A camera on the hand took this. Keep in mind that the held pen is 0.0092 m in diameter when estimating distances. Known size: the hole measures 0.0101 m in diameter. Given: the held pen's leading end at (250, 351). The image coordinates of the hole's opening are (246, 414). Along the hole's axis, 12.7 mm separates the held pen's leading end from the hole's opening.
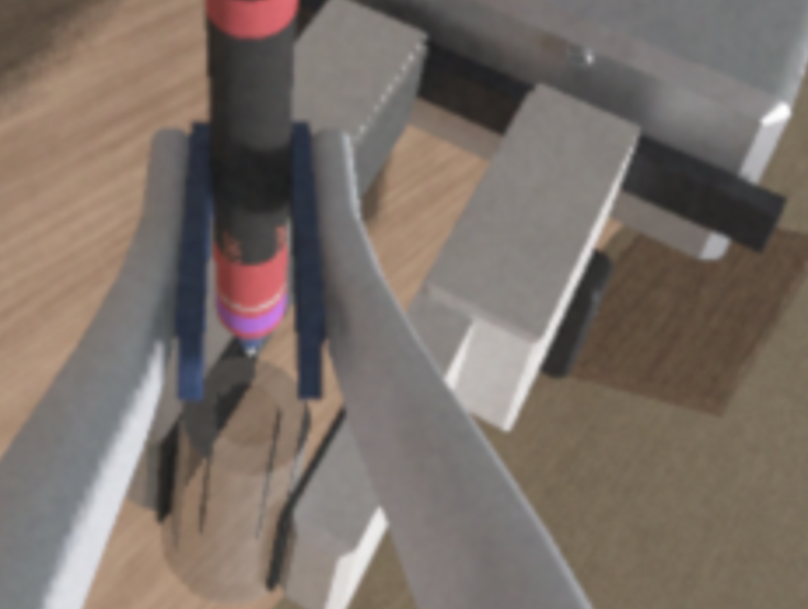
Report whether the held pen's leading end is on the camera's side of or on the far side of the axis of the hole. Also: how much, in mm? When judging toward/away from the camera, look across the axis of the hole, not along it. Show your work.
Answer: Leading end at (250, 351), hole at (246, 414)
Gap along the axis ≈ 12.7 mm
Pushed straight in, it lands at (242, 401)
Its miss has a component of 12.2 px away from the camera
Scale that way ≈ 6.19 px/mm
Offset = 12.2 / 6.19 = 2.0 mm
Answer: far side, 2.0 mm
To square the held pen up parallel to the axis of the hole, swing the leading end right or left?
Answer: left
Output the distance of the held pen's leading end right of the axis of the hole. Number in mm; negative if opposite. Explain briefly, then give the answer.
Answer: Leading end at (250, 351), hole at (246, 414)
Gap along the axis ≈ 12.7 mm
Pushed straight in, it lands at (242, 401)
Its miss has a component of 5.9 px left
Scale that way ≈ 6.86 px/mm
Offset = 5.9 / 6.86 = 0.9 mm
Answer: -0.9
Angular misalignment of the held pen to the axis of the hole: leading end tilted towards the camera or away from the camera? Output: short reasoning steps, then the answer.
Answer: If it were straight, the held pen would be seen about 34° from end-on
It's seen about 25° from end-on
Its tail end leans 34 - 25 = 9° towards the camera, so its leading end points away from the camera
Answer: away
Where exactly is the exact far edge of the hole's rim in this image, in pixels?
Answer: (251, 383)
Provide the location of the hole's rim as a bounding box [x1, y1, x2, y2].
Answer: [212, 383, 280, 446]
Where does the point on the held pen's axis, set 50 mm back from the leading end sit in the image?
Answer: (250, 158)
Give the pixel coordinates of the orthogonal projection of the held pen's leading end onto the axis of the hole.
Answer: (254, 364)
